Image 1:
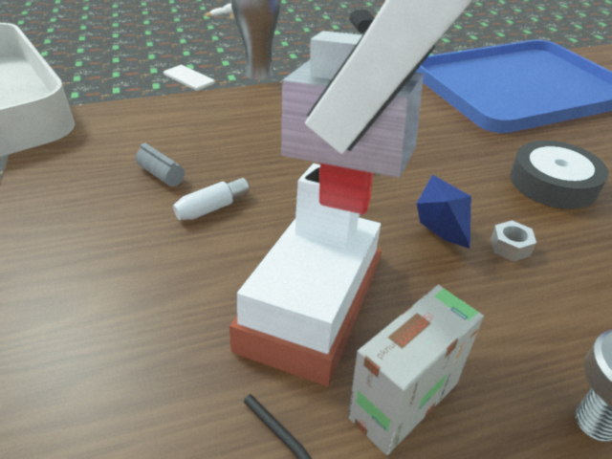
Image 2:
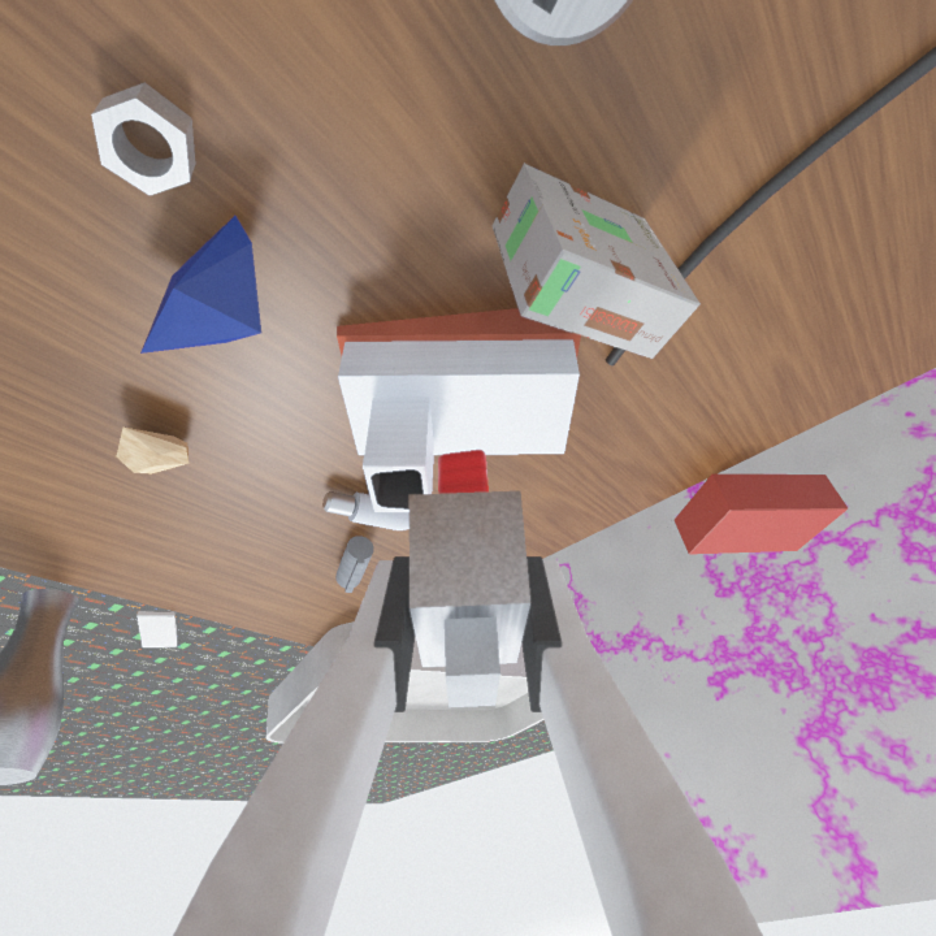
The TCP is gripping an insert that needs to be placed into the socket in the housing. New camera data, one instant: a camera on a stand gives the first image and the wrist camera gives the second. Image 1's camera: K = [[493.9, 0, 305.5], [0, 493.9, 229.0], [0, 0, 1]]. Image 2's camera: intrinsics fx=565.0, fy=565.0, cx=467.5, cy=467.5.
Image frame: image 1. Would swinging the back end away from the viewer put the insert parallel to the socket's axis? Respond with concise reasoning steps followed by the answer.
If it were straight, the insert would be seen about 60° from end-on
It's seen about 58° from end-on
Its back end leans 60 - 58 = 2° toward the viewer, so its leading end points away from the viewer
Answer: Yes

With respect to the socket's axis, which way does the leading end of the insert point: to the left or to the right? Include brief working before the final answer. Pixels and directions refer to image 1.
Leading end at x=346, y=201
50 mm back along its center line: x=354, y=81
If it were straight, that would be at x=362, y=80
The difference has a component of 8.0 px to the left
At about 2.84 px/mm, that's 8.0 / 2.84 = 2.8 mm
Its back end leans asin(2.8 / 50) = 3° that way, so its leading end points to the right
Answer: Right

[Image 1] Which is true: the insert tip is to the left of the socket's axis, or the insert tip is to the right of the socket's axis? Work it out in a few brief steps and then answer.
Leading end at x=346, y=201, socket at x=332, y=177
Gap along the axis ≈ 1.7 mm
Pushed straight in, it lands at x=346, y=205
Its miss has a component of 17.2 px to the right
Scale that way ≈ 2.32 px/mm
Offset = 17.2 / 2.32 = 7.4 mm
Answer: Right

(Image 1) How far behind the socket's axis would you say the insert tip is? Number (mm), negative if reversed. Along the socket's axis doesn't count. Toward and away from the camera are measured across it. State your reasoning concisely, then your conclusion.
Image 1: leading end at x=346, y=201, socket at x=332, y=177
Image 2: leading end at x=461, y=469, socket at x=398, y=490
Let g be the gap along the axis, d the offset away from image 1's camera, and s the offset to the right in image 1
s ≈ 7.4 mm
In image 1 it looks -9.3 mm out along the axis: 0.89 g + 0.46 d - 0.01 s = -9.3
In image 2 it looks 18.2 mm across the axis (right is positive): -0.91 d - 0.41 s = 18.2
Solving: g = 1.7 mm, d = -23.3 mm
Answer: -23.3
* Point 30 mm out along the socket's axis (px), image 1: x=338, y=113
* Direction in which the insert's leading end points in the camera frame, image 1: [0.00, 0.82, 0.58]
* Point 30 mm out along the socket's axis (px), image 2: x=390, y=575
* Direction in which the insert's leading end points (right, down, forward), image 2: [-0.05, -0.81, 0.58]
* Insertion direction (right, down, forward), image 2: [0.00, -0.79, 0.62]
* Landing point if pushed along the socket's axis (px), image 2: x=461, y=464
